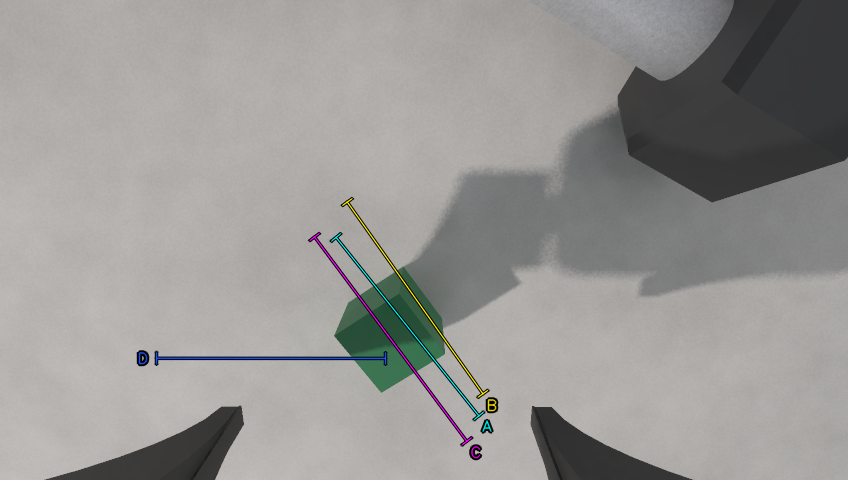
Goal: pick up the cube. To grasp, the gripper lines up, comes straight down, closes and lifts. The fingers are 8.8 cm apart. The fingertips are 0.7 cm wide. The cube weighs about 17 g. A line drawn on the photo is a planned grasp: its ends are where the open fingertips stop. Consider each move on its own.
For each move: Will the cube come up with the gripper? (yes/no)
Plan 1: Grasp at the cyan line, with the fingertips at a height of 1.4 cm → yes
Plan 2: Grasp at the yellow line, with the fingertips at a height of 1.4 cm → yes
